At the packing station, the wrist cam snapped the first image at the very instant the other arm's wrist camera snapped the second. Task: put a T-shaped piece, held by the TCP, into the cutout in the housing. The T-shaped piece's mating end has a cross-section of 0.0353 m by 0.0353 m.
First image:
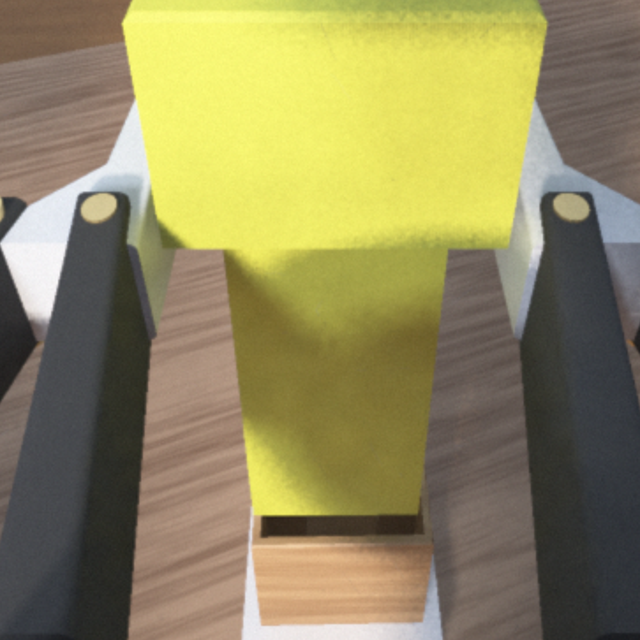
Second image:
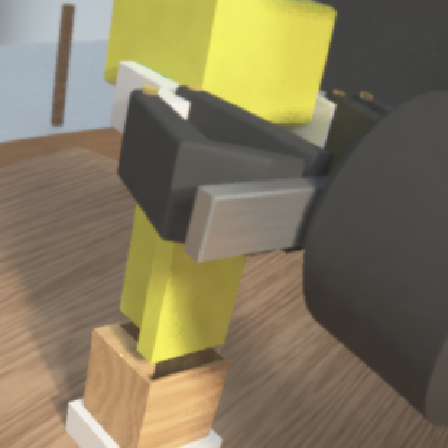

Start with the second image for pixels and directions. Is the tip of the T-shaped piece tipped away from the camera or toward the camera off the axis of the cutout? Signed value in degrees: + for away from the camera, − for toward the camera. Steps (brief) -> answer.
If it were straight, the T-shaped piece would be seen about 58° from end-on
It's seen about 58° from end-on
Its rear end leans 58 - 58 = 0°
=> 0

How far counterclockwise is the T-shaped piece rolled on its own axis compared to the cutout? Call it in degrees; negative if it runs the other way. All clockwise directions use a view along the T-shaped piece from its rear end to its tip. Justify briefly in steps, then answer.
Across its tip, its midline runs from [126, 339] to [193, 322]
Matched to the cutout, that would run from [127, 339] to [193, 322]
So it's rolled about 1° clockwise
=> -1

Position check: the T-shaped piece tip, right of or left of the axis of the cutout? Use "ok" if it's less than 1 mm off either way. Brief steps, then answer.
Tip at [161, 330], cutout at [162, 343]
Gap along the axis ≈ 6.2 mm
Pushed straight in, it lands at [158, 343]
Its miss has a component of 3.3 px left
Scale that way ≈ 2.52 px/mm
Offset = 3.3 / 2.52 = 1.3 mm
=> Left
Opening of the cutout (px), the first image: [340, 451]
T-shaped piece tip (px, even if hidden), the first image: [335, 434]
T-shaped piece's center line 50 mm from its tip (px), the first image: [335, 298]
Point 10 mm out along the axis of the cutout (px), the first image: [340, 428]
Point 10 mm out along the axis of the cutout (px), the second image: [166, 322]
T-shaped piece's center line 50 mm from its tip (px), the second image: [184, 215]
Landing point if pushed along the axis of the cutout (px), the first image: [335, 448]
